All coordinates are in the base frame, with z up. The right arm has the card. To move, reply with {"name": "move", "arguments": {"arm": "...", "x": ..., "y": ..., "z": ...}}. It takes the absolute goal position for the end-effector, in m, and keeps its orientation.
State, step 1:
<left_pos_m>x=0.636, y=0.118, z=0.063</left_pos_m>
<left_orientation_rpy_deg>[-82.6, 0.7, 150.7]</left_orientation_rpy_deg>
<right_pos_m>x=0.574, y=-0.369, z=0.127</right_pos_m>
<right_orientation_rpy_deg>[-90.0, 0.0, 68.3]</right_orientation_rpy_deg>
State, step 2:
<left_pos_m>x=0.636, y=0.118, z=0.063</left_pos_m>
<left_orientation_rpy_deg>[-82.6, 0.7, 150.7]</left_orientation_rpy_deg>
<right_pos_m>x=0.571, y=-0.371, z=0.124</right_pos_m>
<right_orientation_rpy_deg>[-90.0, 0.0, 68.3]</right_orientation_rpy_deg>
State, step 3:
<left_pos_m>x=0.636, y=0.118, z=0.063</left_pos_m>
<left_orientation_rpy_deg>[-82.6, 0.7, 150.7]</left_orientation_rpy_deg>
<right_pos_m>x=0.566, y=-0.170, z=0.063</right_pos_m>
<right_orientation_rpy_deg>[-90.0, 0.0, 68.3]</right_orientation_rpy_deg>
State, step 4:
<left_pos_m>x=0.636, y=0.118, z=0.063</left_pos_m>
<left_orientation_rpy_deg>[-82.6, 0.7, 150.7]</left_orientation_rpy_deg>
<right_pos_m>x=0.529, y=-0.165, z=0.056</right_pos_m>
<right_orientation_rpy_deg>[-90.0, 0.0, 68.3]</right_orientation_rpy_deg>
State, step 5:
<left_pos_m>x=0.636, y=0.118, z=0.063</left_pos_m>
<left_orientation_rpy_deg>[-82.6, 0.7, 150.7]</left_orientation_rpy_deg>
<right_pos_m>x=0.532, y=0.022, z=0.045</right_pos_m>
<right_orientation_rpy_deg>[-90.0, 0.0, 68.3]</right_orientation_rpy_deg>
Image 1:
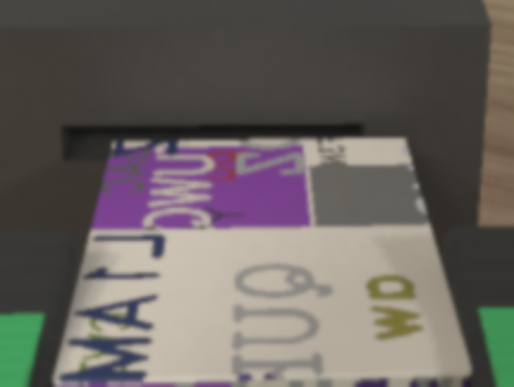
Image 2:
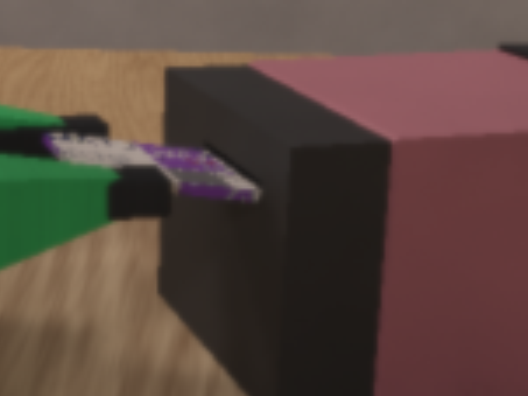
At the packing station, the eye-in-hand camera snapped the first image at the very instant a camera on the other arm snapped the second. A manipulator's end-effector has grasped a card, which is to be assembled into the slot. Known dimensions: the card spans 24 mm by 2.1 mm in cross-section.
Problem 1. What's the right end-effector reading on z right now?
0.045
